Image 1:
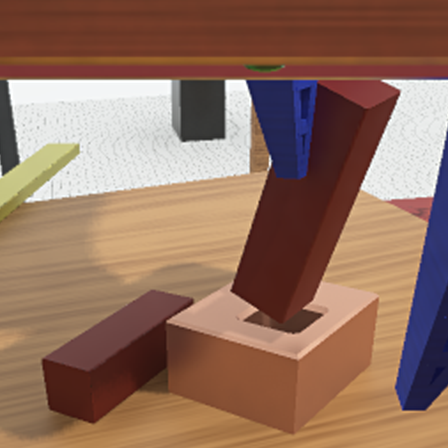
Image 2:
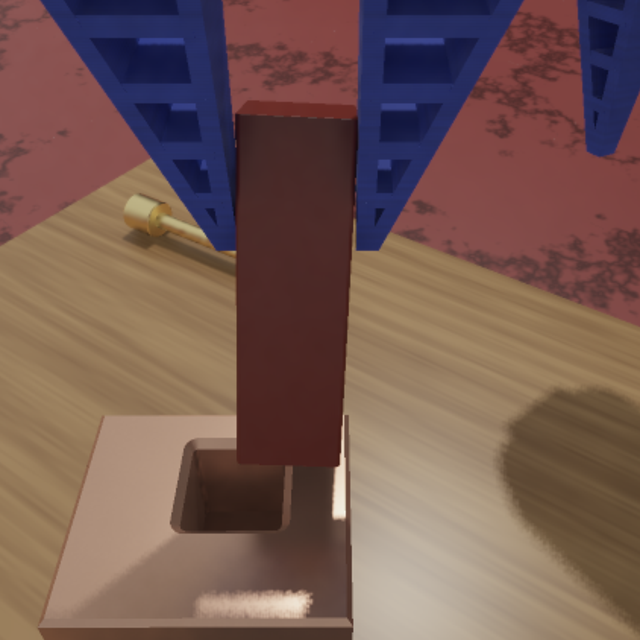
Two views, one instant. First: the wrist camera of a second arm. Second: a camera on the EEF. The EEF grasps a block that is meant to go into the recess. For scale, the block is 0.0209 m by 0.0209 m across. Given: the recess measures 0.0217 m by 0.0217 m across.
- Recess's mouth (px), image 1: (282, 313)
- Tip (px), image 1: (272, 295)
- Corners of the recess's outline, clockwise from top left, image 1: (239, 317), (271, 296), (325, 309), (294, 332)
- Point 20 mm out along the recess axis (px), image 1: (285, 257)
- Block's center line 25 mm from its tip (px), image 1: (297, 228)
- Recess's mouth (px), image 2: (234, 482)
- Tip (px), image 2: (290, 438)
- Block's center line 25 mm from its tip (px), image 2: (293, 330)
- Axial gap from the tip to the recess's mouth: 12 mm
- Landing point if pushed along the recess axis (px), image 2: (293, 472)
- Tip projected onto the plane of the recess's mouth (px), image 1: (270, 328)
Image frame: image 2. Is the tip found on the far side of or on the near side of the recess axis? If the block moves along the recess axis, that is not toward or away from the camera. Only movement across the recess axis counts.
Far side
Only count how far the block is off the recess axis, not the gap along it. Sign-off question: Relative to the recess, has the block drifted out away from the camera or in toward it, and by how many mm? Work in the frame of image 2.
Out away from the camera, 1 mm
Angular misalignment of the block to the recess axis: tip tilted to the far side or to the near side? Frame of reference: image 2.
Near side
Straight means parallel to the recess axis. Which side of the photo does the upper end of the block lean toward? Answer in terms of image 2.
The right.
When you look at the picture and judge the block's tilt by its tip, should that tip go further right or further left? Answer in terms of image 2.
The tip should go further right.
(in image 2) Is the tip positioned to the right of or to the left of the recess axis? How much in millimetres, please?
13 mm right
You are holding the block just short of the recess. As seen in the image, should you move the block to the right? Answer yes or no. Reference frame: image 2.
No
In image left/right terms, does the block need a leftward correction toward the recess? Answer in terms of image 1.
No
